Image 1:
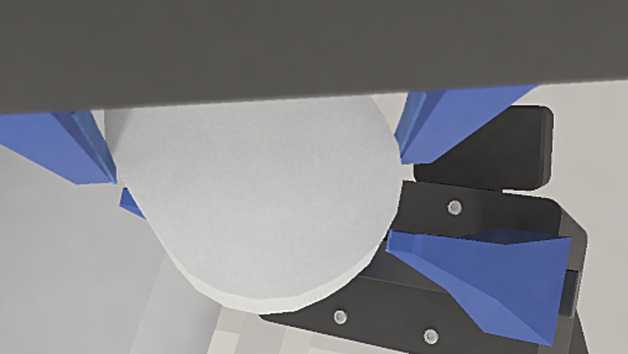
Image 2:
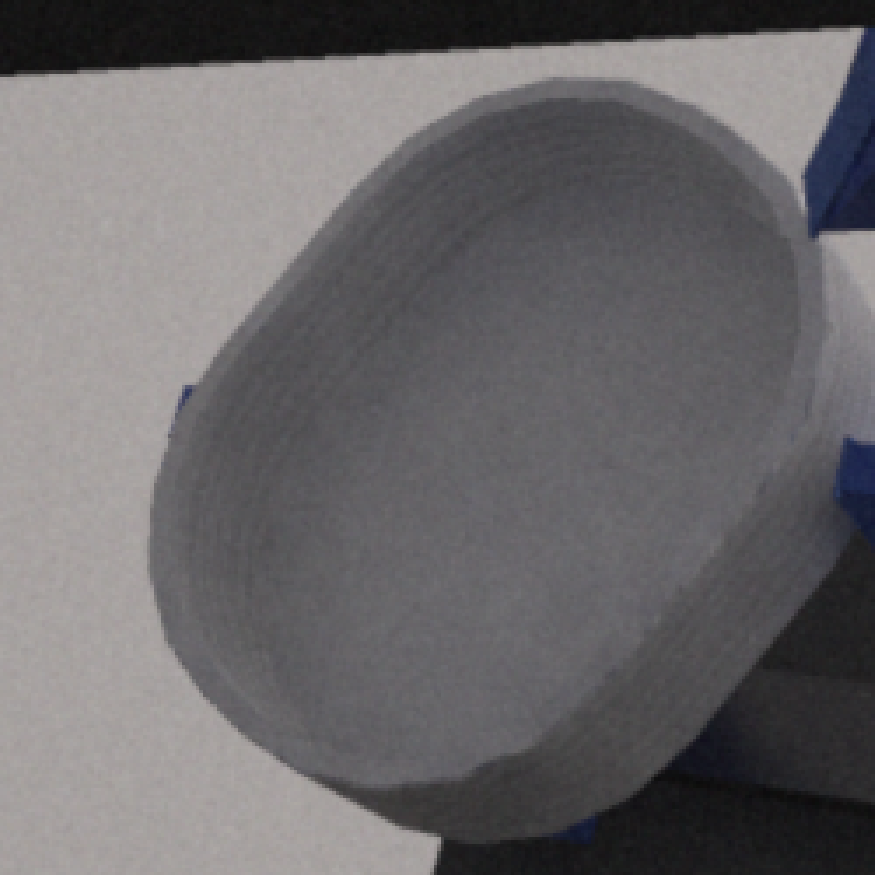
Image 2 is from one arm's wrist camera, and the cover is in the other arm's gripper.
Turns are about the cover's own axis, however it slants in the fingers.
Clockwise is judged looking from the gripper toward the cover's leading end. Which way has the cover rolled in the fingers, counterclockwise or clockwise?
counterclockwise
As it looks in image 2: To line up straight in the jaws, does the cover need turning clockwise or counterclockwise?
counterclockwise
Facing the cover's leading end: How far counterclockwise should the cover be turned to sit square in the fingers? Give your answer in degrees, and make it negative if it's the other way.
+29
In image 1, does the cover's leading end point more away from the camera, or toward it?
away
